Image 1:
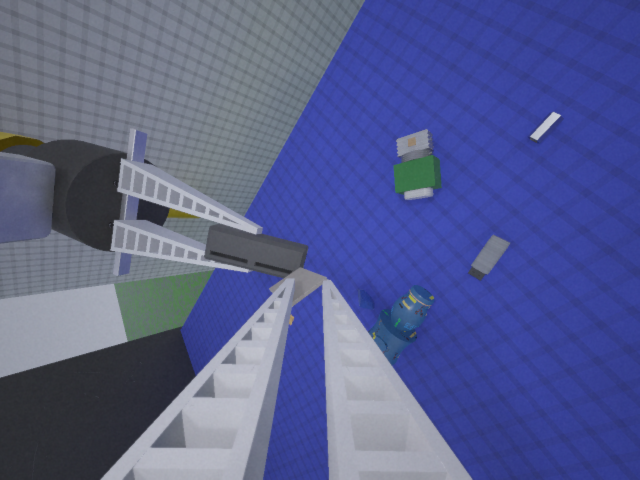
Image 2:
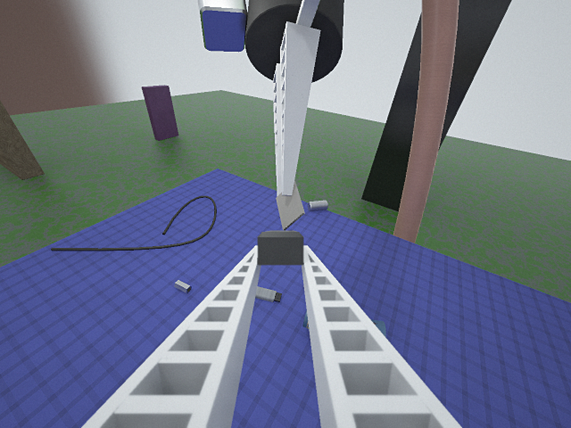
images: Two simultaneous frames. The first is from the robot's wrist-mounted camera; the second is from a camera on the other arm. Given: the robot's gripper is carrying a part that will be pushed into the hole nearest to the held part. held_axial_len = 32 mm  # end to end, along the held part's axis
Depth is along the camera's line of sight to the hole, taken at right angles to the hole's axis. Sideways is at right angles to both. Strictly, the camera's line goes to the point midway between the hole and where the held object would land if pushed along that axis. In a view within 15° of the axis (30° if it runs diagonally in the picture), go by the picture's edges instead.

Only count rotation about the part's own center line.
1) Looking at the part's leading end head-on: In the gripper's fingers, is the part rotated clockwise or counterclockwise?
Clockwise
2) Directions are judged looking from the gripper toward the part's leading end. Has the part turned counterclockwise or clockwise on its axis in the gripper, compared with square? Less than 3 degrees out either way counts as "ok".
Counterclockwise
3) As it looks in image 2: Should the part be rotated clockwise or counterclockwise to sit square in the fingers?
Counterclockwise
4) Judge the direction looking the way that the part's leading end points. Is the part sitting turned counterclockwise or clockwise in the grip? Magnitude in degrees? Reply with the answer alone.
29 degrees counterclockwise
